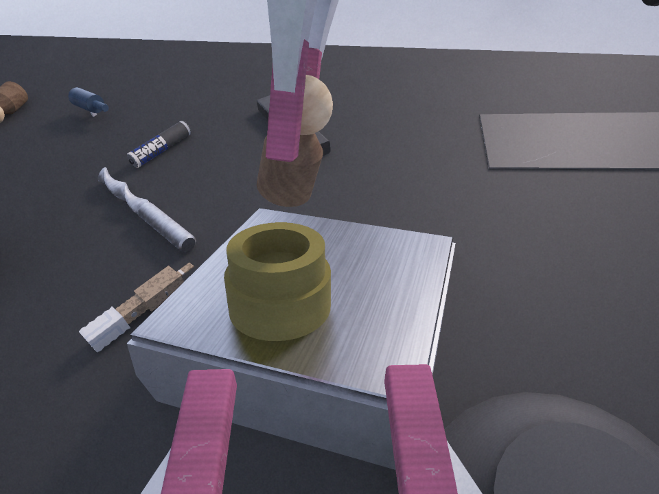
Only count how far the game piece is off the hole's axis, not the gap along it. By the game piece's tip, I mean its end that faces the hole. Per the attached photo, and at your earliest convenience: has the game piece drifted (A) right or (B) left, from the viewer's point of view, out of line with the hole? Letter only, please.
A

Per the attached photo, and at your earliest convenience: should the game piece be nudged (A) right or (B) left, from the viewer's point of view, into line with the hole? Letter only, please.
B

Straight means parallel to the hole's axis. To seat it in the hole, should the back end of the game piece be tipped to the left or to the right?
left

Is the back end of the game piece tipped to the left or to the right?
right

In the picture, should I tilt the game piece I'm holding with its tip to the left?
No

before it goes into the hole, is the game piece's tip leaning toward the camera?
no

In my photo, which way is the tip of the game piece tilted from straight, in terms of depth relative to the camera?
Away from the camera

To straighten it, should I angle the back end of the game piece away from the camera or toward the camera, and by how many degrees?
Away from the camera, 17 degrees

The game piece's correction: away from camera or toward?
Toward the camera.
